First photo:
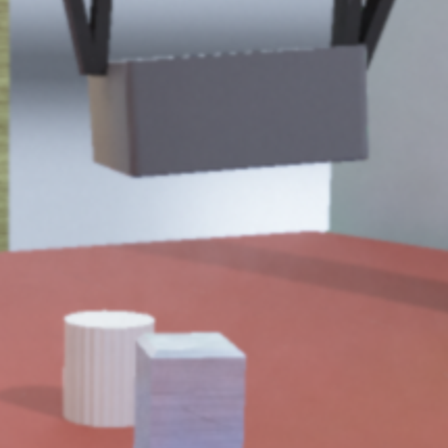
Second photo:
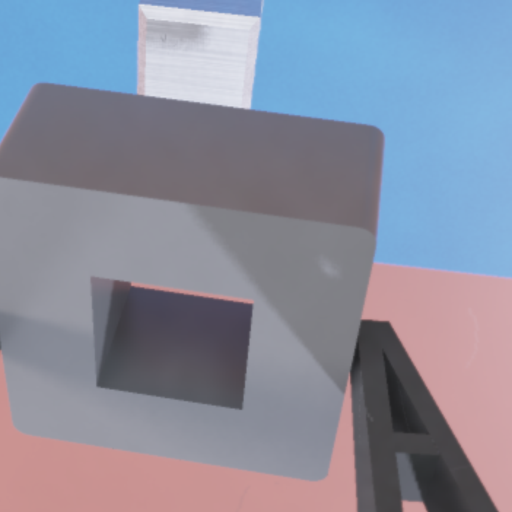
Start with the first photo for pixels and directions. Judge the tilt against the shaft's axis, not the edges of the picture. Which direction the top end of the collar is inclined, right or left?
It is inclined to the left.
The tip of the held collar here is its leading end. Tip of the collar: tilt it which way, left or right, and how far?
4° to the left
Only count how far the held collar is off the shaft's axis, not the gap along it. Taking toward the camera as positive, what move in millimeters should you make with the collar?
-3 mm
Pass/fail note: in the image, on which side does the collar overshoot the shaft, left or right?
Right
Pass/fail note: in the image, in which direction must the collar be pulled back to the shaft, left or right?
Left
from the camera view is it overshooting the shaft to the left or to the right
to the right
